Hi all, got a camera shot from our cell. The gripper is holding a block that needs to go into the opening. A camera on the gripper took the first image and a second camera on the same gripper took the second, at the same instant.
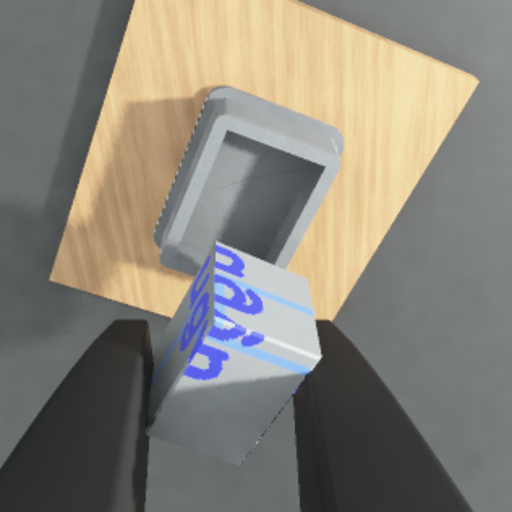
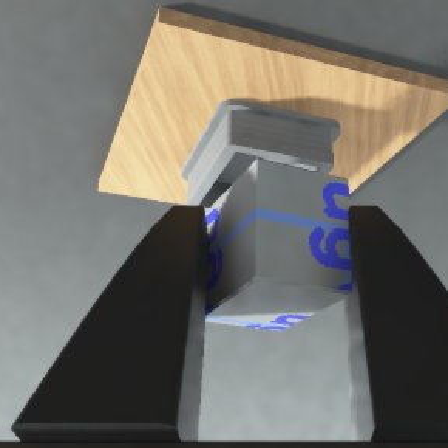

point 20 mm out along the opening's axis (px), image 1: (249, 268)
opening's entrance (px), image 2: (255, 188)
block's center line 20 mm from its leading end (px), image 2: (270, 287)
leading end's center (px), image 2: (270, 197)
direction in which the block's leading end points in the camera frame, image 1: [0.00, -0.56, 0.83]
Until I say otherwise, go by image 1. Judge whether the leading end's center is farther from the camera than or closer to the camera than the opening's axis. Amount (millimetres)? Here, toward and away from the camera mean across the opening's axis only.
farther, 17.6 mm
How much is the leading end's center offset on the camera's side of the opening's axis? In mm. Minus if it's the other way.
-17.6
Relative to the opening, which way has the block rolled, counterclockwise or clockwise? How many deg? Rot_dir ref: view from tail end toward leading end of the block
clockwise, 4°
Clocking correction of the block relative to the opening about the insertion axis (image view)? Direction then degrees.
CCW 4 deg
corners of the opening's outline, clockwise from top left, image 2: (235, 151), (320, 167), (272, 217), (197, 206)
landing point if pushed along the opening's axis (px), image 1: (227, 284)
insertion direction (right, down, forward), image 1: [0.00, -0.56, 0.83]
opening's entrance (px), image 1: (246, 214)
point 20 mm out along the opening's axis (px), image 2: (254, 265)
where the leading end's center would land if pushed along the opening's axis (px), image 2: (270, 153)
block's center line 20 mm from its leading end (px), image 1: (228, 382)
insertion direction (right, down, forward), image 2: [0.00, -0.87, 0.48]
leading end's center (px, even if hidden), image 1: (227, 314)
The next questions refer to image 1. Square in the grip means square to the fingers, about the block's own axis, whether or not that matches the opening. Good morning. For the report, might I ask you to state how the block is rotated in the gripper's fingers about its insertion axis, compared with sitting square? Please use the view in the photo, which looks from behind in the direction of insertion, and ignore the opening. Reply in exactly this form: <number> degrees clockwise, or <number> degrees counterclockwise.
26 degrees clockwise
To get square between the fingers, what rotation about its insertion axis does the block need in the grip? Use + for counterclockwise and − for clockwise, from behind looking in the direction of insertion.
26°
